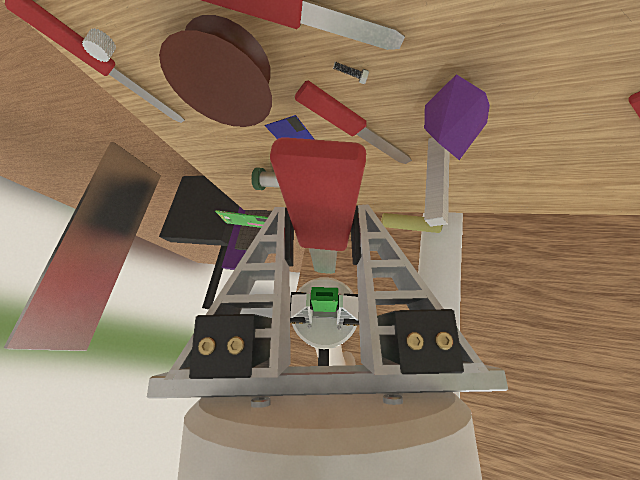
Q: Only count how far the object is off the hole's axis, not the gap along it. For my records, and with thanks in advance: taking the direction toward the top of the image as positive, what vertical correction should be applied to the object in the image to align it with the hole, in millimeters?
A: -4.4 mm

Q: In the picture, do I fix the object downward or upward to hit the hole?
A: Fix it downward in the picture.

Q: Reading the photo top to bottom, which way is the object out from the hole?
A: Toward the top

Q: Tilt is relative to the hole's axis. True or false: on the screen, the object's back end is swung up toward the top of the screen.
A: False

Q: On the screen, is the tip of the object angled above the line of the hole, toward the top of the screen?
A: Yes

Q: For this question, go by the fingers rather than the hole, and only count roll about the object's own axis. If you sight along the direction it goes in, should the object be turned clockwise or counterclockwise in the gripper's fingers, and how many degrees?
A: Counterclockwise, 7 degrees
